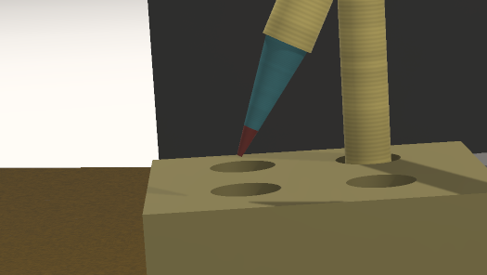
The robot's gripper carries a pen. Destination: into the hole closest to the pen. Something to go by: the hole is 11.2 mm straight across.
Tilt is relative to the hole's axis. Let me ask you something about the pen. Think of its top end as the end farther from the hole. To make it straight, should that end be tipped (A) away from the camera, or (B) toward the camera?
B

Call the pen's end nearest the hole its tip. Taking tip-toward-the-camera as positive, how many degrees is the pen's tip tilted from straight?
4 degrees

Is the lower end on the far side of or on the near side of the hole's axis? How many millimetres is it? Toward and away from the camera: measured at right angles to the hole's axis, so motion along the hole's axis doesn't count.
7.0 mm to the near side

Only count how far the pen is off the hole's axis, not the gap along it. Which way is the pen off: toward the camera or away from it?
Toward the camera, 7.0 mm.

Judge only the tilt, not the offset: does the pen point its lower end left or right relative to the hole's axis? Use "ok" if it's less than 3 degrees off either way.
left
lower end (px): (239, 155)
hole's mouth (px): (245, 189)
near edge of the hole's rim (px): (246, 196)
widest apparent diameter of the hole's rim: 71 px
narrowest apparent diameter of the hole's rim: 13 px
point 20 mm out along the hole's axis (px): (238, 62)
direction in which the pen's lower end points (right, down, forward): [-0.39, 0.91, 0.10]
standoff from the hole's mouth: 6.6 mm
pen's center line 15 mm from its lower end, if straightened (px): (233, 57)
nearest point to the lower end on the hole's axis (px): (243, 148)
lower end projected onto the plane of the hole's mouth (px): (242, 198)
